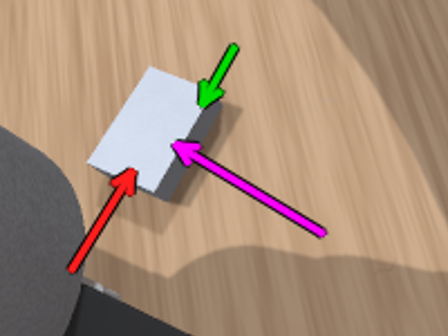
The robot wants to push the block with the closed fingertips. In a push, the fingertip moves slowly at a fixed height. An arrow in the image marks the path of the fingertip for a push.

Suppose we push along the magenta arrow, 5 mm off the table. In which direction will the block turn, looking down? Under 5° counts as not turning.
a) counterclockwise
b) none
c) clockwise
b
